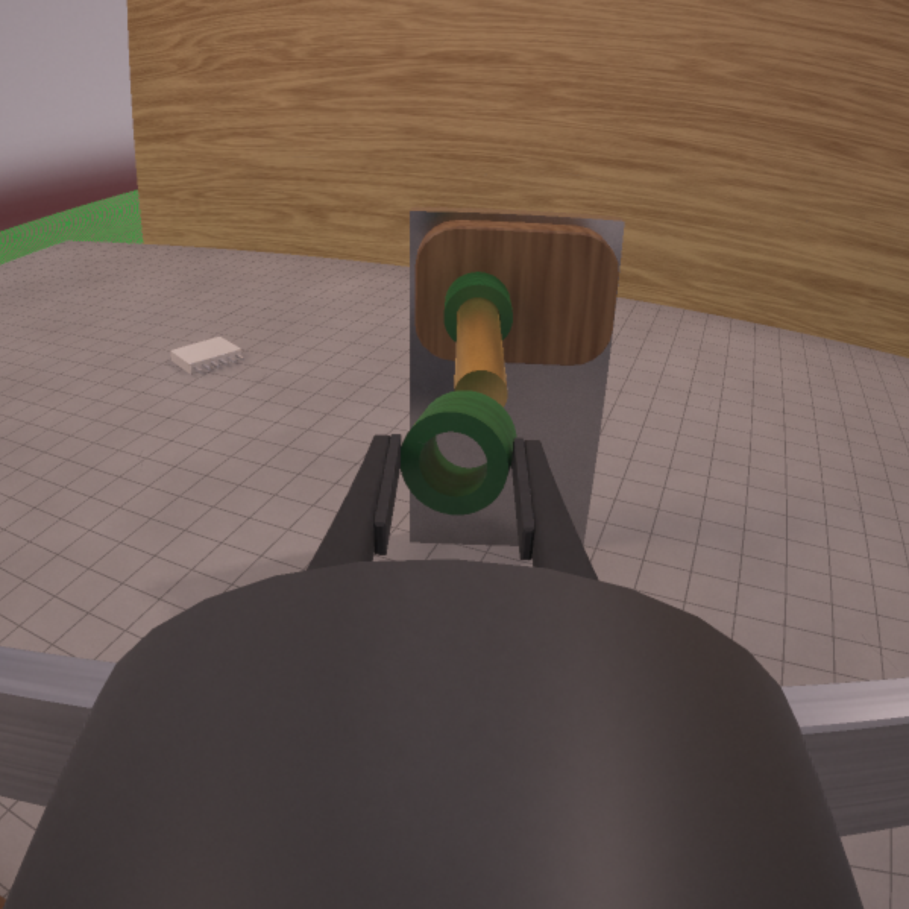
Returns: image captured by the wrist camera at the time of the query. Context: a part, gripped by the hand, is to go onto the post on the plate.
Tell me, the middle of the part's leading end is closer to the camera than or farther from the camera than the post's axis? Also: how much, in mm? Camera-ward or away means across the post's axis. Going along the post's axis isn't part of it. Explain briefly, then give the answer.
Leading end at (466, 438), post at (480, 394)
Gap along the axis ≈ 17.7 mm
Pushed straight on, it lands at (467, 396)
Its miss has a component of 1.2 px farther from the camera
Scale that way ≈ 4.59 px/mm
Offset = 1.2 / 4.59 = 0.3 mm
Answer: Farther, 0.3 mm
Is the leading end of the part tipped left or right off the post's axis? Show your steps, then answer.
Leading end at (466, 438)
10 mm back along its center line: (456, 458)
If it were straight, that would be at (466, 467)
The difference has a component of 10.2 px left
At about 6.1 px/mm, that's 10.2 / 6.1 = 1.7 mm
Its tail end leans asin(1.7 / 10) = 10° that way, so its leading end points right
Answer: Right
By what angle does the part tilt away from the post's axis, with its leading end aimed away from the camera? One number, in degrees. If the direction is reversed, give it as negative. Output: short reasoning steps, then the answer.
Leading end at (466, 438)
10 mm back along its center line: (456, 458)
If it were straight, that would be at (466, 467)
The difference has a component of 8.1 px closer to the camera
At about 5.28 px/mm, that's 8.1 / 5.28 = 1.5 mm
Its tail end leans asin(1.5 / 10) = 9° that way, so its leading end points farther from the camera
Answer: 9
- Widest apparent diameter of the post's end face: 54 px
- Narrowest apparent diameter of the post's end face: 48 px
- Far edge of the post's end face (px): (481, 418)
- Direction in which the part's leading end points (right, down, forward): [0.21, -0.37, 0.91]
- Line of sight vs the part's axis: 22°
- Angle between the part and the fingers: 13°
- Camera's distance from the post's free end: 14.5 cm
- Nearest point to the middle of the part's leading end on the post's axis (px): (482, 437)
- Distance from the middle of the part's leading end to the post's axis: 2.7 mm
